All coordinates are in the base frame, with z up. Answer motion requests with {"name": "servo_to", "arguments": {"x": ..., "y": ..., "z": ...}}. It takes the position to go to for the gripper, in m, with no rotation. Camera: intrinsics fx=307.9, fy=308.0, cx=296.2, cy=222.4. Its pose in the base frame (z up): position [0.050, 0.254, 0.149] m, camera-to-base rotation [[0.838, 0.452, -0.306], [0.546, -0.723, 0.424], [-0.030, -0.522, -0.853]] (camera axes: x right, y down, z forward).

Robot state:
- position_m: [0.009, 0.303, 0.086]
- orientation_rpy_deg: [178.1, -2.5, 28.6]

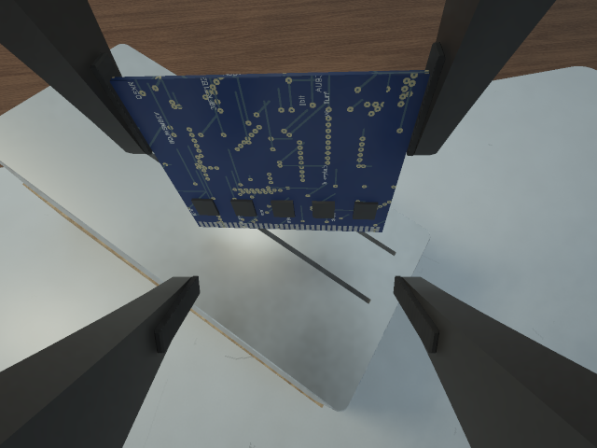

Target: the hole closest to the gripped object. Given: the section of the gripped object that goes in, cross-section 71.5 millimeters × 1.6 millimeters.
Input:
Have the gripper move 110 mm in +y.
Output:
{"name": "servo_to", "arguments": {"x": 0.009, "y": 0.413, "z": 0.086}}

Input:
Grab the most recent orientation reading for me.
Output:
[178.1, -2.5, 28.6]

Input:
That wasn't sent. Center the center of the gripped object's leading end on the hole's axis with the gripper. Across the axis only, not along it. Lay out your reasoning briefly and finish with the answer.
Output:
Now at [0.009, 0.303, 0.086]
Move by [0.007, -0.001, -0.001]
x: 0.009 + 0.007 = 0.016
y: 0.303 - 0.001 = 0.302
z: 0.086 - 0.001 = 0.085
=> {"name": "servo_to", "arguments": {"x": 0.016, "y": 0.302, "z": 0.085}}
